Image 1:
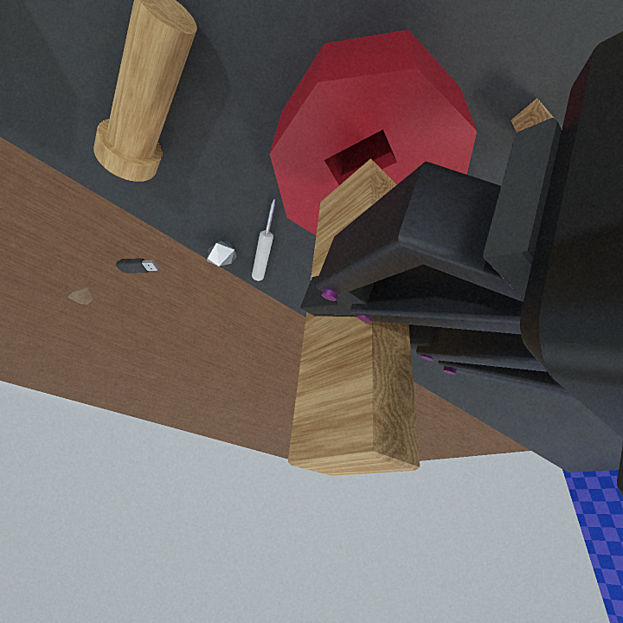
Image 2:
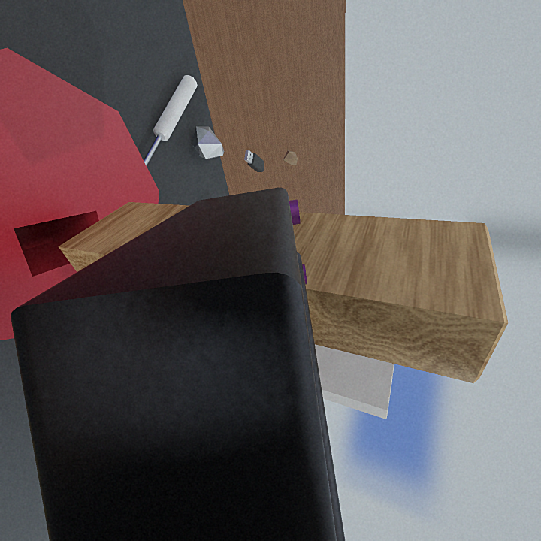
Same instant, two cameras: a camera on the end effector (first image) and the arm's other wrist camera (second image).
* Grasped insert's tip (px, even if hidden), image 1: [357, 192]
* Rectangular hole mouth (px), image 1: [360, 161]
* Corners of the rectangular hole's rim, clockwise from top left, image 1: [323, 160], [383, 129], [397, 162], [340, 188]
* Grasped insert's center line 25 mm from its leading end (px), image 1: [356, 224]
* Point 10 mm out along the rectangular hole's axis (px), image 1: [360, 171]
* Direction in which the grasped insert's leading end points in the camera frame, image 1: [0.09, -0.82, 0.56]
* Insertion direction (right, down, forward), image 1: [0.08, -0.82, 0.57]
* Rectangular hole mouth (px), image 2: [66, 241]
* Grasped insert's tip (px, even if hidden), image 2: [108, 243]
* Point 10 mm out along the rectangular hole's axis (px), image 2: [80, 243]
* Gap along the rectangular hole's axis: 26.6 mm
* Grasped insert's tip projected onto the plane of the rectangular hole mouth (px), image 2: [70, 237]
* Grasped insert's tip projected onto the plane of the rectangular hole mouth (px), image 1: [358, 164]
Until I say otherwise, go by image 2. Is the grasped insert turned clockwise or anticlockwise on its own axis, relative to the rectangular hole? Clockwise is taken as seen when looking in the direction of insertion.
Anticlockwise
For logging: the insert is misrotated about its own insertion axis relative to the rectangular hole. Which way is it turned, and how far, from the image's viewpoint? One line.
counterclockwise 17 degrees
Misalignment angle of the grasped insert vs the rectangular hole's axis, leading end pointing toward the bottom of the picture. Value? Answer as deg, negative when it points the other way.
0
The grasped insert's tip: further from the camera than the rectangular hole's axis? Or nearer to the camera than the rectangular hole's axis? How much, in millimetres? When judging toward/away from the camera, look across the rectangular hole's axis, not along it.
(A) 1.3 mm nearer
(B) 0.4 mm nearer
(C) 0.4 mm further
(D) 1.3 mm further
D
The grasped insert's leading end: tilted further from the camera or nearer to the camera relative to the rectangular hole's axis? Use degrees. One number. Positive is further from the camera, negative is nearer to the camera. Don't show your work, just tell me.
-1
